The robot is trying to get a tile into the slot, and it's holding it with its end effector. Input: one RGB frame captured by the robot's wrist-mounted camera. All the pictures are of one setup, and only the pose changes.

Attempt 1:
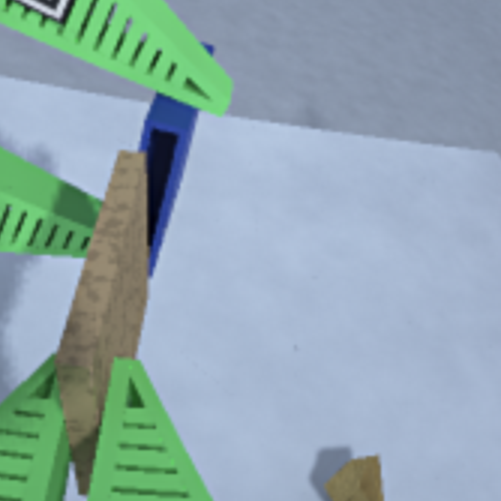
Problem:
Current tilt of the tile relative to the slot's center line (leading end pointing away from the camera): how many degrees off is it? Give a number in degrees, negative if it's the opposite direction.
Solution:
-2
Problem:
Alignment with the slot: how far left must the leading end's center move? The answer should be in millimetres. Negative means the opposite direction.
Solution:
-1.2

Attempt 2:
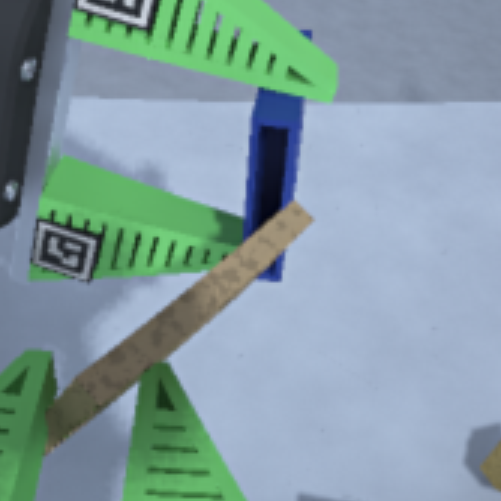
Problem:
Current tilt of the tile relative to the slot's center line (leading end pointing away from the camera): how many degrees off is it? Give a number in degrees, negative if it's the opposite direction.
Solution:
-4

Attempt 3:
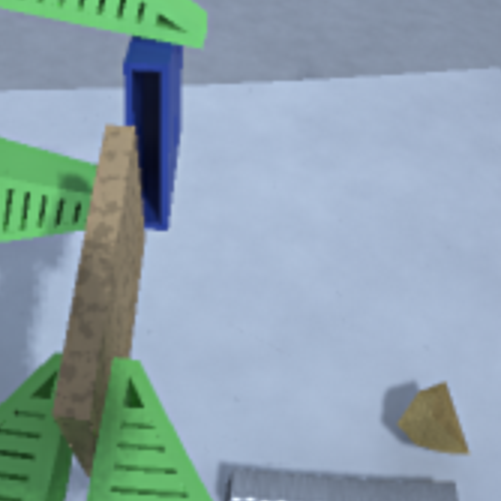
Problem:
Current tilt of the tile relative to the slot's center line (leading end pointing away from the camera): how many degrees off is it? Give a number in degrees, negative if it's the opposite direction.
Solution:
-19
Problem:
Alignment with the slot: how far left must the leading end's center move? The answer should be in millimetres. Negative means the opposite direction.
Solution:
-2.6

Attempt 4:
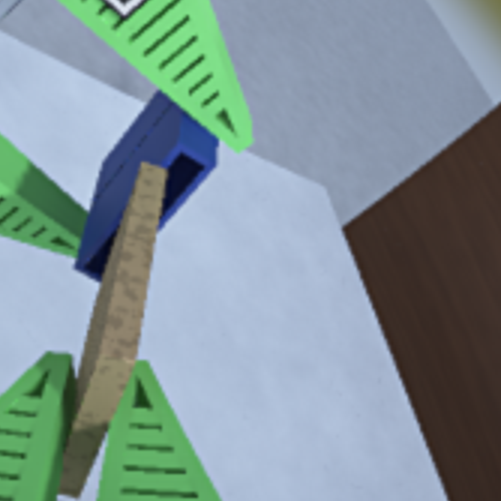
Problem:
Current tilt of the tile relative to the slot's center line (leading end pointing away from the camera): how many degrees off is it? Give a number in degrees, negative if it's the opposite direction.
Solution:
4
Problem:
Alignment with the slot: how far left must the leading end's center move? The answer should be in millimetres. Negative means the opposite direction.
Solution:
-1.8

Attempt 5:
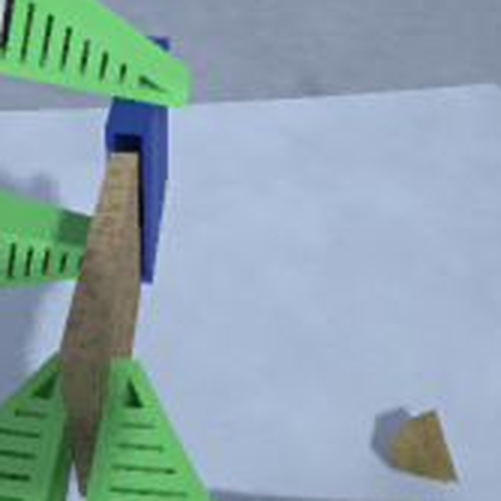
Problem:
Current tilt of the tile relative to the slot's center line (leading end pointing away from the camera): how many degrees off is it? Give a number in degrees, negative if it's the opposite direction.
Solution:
0
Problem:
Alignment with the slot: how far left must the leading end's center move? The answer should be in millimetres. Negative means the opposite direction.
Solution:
0.0

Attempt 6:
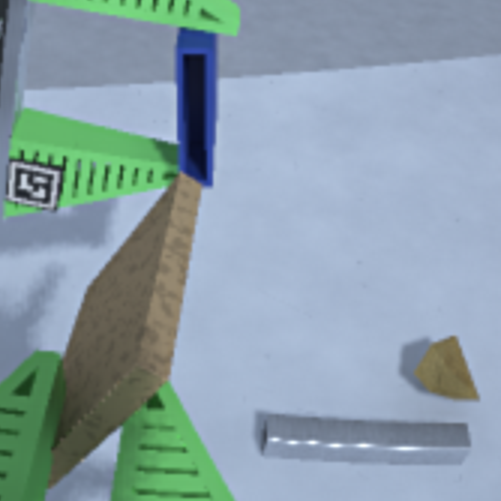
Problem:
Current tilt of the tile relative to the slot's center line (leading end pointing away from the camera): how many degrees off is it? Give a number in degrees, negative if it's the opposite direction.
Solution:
4
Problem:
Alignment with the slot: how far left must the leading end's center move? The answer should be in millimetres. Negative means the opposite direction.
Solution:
-8.9

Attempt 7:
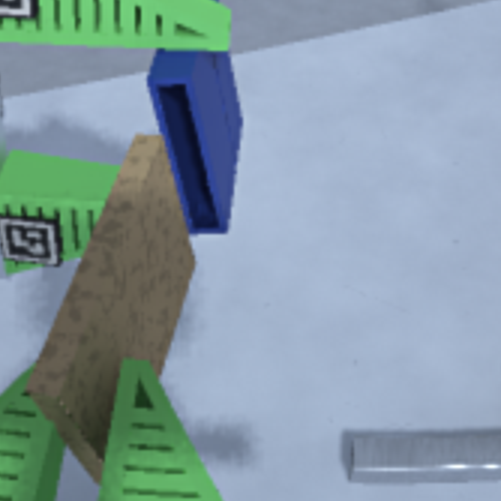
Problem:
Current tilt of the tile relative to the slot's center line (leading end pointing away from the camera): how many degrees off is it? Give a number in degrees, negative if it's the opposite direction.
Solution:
-9
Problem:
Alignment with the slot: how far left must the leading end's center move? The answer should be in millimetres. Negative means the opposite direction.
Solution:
-2.5

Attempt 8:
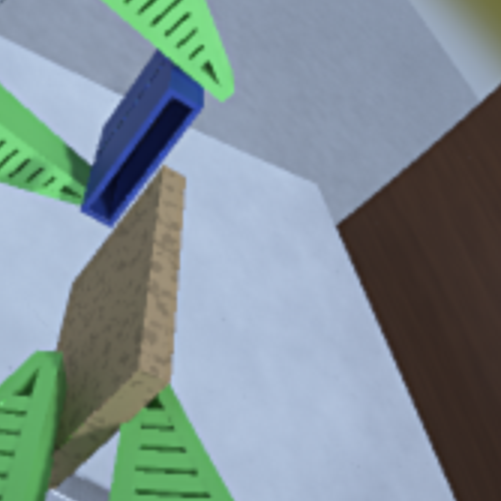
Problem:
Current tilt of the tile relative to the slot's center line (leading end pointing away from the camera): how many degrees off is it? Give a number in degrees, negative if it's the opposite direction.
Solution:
0
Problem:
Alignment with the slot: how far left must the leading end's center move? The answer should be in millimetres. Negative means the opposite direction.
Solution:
0.0
